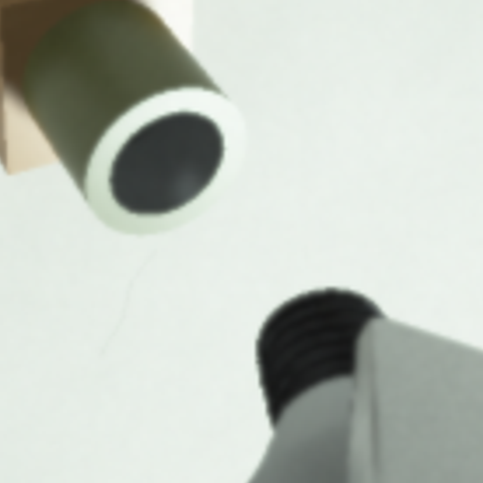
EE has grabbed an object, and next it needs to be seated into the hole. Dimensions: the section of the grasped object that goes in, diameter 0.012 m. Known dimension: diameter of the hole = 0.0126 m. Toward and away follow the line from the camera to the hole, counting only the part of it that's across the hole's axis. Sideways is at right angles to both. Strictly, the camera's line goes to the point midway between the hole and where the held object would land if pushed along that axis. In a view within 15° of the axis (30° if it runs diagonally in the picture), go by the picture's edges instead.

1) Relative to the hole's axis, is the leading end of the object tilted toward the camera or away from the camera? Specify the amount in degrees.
away, 15 deg
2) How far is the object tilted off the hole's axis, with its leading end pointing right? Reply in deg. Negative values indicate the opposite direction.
14
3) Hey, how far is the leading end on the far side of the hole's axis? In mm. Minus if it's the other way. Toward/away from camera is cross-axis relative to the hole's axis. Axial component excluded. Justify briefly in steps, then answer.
Leading end at (322, 339), hole at (167, 164)
Gap along the axis ≈ 30.8 mm
Pushed straight in, it lands at (170, 138)
Its miss has a component of 19.1 px toward the camera
Scale that way ≈ 7.26 px/mm
Offset = 19.1 / 7.26 = 2.6 mm
Final answer: -2.6
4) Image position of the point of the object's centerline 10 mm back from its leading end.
(343, 417)
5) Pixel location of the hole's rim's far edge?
(194, 199)
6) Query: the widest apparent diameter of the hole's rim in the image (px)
127 px
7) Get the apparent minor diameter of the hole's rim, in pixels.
90 px
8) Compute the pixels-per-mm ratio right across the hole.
10.1
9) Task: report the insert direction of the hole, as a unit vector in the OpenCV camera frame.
[-0.52, -0.67, 0.53]
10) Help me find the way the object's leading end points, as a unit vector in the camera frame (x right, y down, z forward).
[-0.22, -0.67, 0.71]
